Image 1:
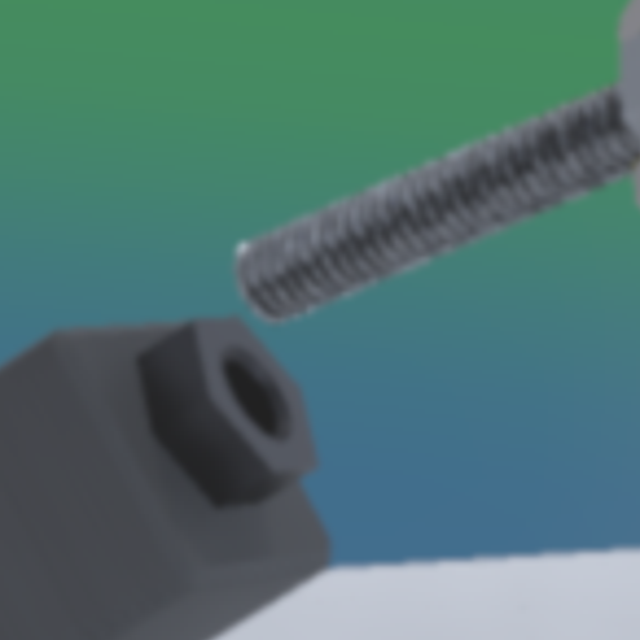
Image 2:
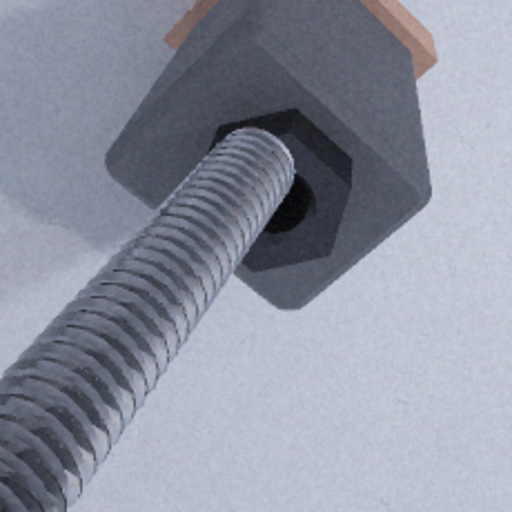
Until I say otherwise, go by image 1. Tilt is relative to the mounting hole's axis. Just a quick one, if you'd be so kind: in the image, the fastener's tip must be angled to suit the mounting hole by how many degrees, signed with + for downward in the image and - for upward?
+8°

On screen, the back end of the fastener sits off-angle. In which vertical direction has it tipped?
Down

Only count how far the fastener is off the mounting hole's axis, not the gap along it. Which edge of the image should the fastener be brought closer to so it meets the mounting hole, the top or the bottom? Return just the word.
bottom

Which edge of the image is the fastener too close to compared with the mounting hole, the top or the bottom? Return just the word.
top

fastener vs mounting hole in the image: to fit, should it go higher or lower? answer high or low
low

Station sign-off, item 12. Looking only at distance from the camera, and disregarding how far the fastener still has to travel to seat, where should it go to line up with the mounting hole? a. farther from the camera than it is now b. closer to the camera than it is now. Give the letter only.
a

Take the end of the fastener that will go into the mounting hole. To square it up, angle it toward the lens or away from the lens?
Toward the lens

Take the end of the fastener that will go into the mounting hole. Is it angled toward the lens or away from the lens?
Away from the lens

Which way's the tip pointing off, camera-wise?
Away from the camera.
